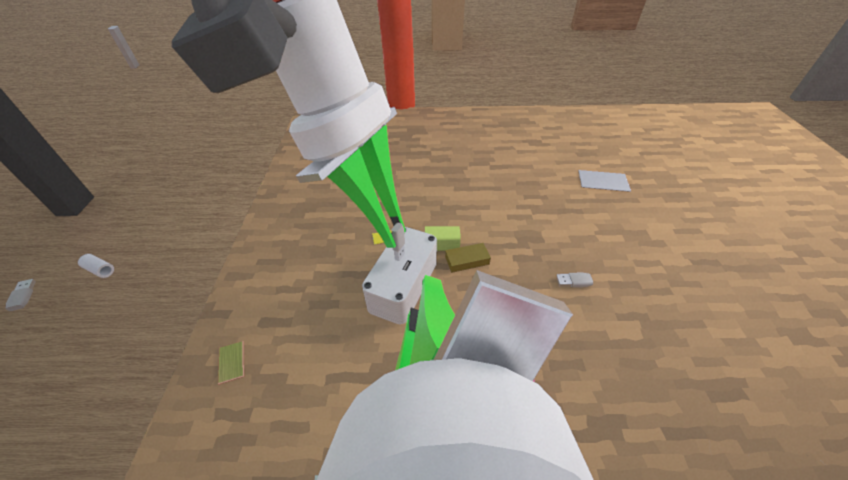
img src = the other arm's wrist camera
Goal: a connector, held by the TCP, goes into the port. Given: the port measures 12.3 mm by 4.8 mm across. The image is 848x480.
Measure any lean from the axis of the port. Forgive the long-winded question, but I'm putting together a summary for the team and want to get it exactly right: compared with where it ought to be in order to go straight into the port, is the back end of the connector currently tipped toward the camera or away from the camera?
Away

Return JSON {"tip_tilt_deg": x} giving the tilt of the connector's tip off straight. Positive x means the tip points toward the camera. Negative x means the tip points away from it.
{"tip_tilt_deg": 10.0}

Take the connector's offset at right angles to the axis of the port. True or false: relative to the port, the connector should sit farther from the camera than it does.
False

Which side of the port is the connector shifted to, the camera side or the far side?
The far side, 3 mm.

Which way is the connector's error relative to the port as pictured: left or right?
Left

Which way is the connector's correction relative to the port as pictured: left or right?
Right
